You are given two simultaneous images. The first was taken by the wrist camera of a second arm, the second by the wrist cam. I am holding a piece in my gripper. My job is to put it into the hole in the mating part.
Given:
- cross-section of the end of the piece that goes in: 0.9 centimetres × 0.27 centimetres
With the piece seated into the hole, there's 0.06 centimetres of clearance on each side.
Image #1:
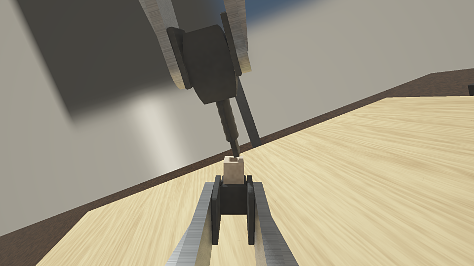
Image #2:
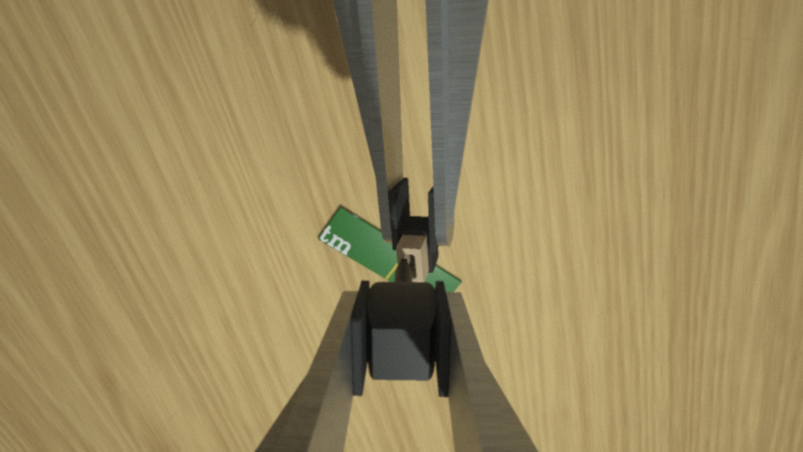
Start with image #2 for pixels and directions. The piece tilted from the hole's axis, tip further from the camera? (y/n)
Yes
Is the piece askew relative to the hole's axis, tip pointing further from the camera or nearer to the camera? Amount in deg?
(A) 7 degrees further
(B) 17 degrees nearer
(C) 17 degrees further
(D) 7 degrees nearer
C
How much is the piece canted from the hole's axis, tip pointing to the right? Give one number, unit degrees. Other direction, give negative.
-8
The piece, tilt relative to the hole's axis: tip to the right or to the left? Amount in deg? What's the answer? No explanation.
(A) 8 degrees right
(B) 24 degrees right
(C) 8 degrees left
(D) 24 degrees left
C
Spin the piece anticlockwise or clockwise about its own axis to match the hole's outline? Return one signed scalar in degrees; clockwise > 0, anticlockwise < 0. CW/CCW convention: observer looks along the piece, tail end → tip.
-4
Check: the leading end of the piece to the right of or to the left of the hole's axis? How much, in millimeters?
Left, 1.6 mm
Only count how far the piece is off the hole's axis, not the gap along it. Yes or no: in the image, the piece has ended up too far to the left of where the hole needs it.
Yes
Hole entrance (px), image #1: x=233, y=159
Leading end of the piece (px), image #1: x=237, y=153
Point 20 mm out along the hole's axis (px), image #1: x=233, y=117
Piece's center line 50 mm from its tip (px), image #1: x=207, y=46
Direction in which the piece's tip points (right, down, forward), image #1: [0.25, 0.92, 0.30]
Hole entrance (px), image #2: x=409, y=266
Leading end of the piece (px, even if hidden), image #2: x=403, y=269
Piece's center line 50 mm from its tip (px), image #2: x=401, y=340
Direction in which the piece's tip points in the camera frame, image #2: [0.02, -0.27, 0.96]
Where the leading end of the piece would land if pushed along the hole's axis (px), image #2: x=405, y=265
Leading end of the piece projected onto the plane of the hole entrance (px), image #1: x=237, y=159
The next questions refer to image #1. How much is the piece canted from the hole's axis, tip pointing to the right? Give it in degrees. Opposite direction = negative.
14
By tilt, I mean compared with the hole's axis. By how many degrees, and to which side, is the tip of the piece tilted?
14° to the right
